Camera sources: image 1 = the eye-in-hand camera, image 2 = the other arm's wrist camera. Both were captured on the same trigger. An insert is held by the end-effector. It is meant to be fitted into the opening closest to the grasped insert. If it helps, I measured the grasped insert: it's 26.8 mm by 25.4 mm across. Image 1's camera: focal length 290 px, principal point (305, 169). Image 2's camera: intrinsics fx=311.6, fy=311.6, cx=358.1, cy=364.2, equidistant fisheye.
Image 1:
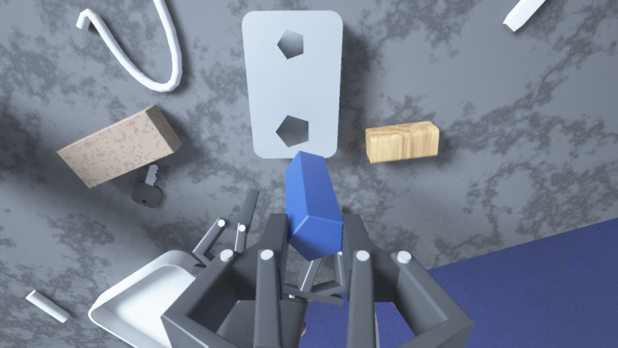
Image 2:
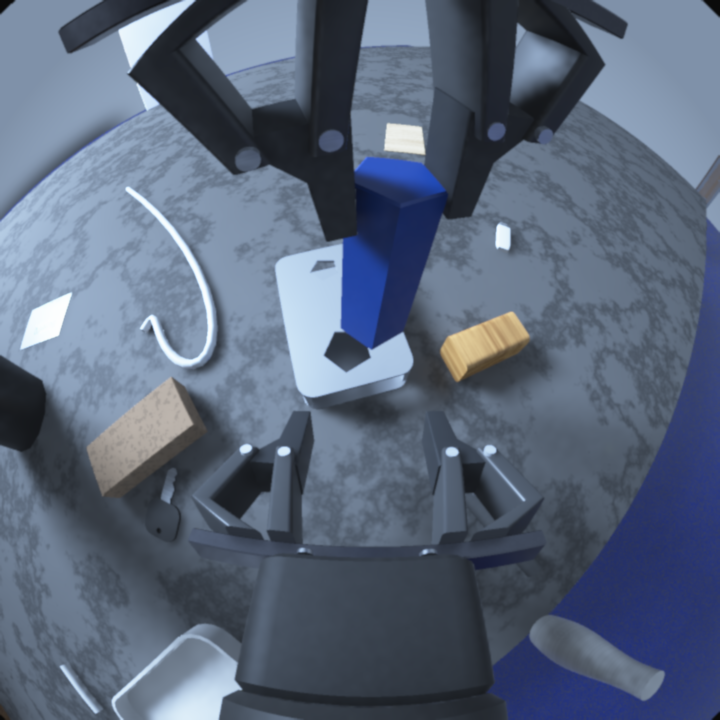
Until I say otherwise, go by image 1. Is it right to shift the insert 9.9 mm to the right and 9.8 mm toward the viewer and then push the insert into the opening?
Not yet. That move goes the wrong way. Swing the insert's rear end 4 degrees to the left, pivoting on its tip. Shift the insert 9.9 mm to the left and 9.8 mm toward the viewer. Then guide it straight in.
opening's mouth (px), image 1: (293, 131)
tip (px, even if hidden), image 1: (306, 168)
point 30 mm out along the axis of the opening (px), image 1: (292, 147)
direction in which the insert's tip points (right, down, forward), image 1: [-0.07, -0.45, 0.89]
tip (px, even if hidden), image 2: (371, 322)
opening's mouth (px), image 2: (347, 349)
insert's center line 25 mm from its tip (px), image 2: (378, 285)
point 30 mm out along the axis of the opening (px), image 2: (345, 321)
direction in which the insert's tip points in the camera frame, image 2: [-0.06, 0.43, 0.90]
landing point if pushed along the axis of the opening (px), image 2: (368, 361)
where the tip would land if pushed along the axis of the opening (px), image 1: (305, 144)
